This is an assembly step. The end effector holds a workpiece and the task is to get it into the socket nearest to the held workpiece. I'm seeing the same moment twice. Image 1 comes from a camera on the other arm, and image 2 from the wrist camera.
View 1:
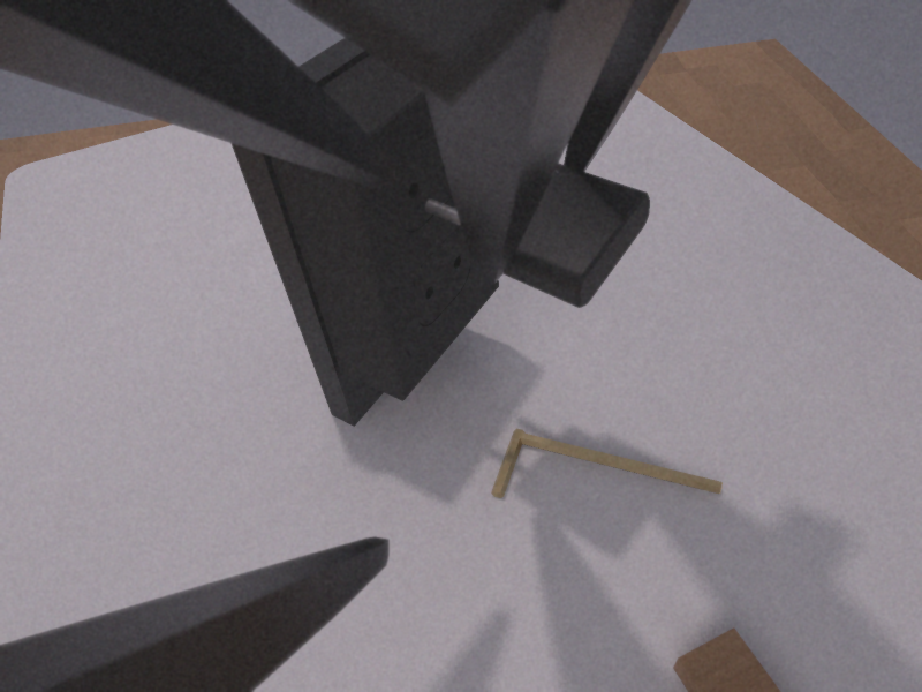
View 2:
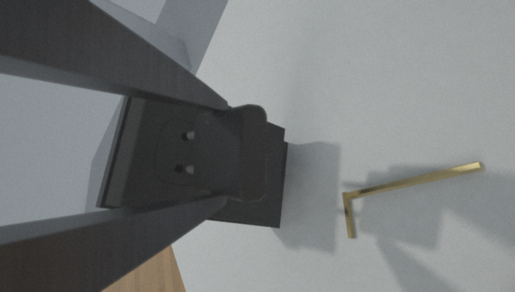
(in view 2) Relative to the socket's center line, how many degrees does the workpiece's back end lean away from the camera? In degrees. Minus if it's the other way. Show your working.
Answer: Tip at (189, 152)
50 mm back along its center line: (239, 153)
If it were straight, that would be at (241, 140)
The difference has a component of 4.9 px towards the camera
At about 1.88 px/mm, that's 4.9 / 1.88 = 2.6 mm
Its back end leans asin(2.6 / 50) = 3° that way, so its tip points away from the camera
So: -3
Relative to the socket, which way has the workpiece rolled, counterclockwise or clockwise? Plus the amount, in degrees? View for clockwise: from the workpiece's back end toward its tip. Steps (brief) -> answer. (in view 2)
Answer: Across its tip, its midline runs from (189, 172) to (190, 131)
Matched to the socket, that would run from (184, 172) to (194, 132)
So it's rolled about 13° counterclockwise
So: Counterclockwise, 13 deg
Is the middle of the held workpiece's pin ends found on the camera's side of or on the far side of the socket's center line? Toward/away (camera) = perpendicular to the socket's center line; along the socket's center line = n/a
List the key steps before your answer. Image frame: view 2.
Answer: View 2: tip at (189, 152), socket at (182, 152)
View 1: tip at (446, 184), socket at (430, 175)
Let g be the gap along the axis, d the offset away from view 2's camera, and s the offset downward in view 2
s ≈ 0.9 mm
In view 2 it looks 4.0 mm out along the axis: 0.43 g + 0.91 d - 0.01 s = 4.0
In view 1 it looks 5.7 mm out along the axis: 0.85 g + 0.47 d - 0.22 s = 5.7
Solving: g = 6.1 mm, d = 1.5 mm
So: Far side
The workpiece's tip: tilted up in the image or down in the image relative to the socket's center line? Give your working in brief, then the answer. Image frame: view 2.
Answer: Tip at (189, 152)
50 mm back along its center line: (239, 153)
If it were straight, that would be at (241, 140)
The difference has a component of 11.9 px down in the image
At about 2.34 px/mm, that's 11.9 / 2.34 = 5.1 mm
Its back end leans asin(5.1 / 50) = 6° that way, so its tip points up in the image
So: Up
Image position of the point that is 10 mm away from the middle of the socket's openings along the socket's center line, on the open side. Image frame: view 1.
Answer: (456, 182)
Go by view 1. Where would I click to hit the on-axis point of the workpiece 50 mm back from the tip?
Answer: (581, 237)
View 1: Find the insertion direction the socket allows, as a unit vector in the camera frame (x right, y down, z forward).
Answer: [-0.84, -0.34, 0.41]
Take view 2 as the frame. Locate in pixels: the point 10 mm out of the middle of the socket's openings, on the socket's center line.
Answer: (190, 150)
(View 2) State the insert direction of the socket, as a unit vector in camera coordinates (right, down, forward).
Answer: [-0.63, 0.12, 0.77]
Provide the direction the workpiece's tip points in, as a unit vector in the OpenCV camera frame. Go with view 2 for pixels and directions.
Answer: [-0.61, 0.01, 0.79]
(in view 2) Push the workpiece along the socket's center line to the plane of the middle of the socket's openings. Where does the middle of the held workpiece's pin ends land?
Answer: (185, 153)
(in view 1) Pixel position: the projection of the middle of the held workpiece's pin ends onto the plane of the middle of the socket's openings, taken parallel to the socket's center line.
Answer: (431, 180)
